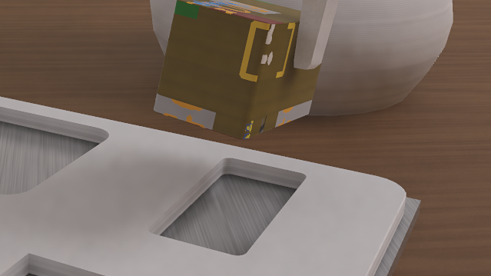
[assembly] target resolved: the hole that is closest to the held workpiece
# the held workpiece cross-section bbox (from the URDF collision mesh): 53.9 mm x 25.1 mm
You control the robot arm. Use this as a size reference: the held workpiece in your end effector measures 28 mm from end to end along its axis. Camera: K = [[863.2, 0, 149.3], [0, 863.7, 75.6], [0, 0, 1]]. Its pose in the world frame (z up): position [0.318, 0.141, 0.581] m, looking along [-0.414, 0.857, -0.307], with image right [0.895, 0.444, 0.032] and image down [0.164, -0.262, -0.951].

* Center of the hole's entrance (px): (232, 200)
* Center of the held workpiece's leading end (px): (236, 112)
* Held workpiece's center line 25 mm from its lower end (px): (257, 21)
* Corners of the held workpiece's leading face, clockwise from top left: (150, 110), (231, 90), (310, 114), (243, 140)
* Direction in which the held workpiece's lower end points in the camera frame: [-0.20, 0.96, 0.19]
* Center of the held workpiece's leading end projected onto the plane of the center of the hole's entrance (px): (231, 195)

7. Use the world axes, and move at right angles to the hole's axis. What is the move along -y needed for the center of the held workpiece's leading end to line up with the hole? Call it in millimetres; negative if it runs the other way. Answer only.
3.1

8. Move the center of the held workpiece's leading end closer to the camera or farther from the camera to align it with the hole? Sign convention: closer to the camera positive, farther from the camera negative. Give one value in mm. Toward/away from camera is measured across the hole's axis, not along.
3.5

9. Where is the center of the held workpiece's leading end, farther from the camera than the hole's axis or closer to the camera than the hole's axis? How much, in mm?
Farther, 3.5 mm

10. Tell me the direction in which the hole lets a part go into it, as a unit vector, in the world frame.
[0.00, 0.00, -1.00]

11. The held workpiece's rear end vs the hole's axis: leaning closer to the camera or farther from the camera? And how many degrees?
Farther, 8 degrees

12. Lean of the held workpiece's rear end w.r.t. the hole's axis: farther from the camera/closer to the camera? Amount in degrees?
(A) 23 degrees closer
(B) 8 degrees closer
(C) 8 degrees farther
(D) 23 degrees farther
C

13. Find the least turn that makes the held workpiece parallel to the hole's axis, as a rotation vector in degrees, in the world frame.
[10, -6, 0]

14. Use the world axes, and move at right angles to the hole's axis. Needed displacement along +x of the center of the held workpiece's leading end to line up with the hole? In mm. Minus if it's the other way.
1.7

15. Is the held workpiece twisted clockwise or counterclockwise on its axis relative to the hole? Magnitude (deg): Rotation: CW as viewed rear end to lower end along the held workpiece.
Clockwise, 2 degrees

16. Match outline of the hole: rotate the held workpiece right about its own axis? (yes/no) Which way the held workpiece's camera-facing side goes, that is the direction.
Yes

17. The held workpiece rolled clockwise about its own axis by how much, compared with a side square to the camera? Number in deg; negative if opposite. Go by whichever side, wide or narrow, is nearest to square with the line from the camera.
19

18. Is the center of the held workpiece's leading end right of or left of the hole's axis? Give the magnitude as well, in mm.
Left, 0.6 mm

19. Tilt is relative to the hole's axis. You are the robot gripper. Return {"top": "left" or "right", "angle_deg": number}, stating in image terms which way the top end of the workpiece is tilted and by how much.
{"top": "right", "angle_deg": 9}

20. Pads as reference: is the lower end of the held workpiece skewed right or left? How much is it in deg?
Left, 5 degrees
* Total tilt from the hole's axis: 12 degrees
